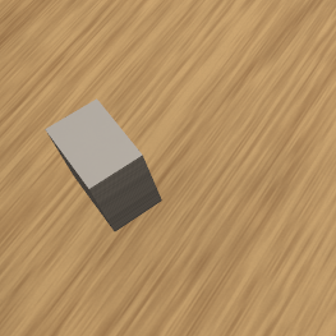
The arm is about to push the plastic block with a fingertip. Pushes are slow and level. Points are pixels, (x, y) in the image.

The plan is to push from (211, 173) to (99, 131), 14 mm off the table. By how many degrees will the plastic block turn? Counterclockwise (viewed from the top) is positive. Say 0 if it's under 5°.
22
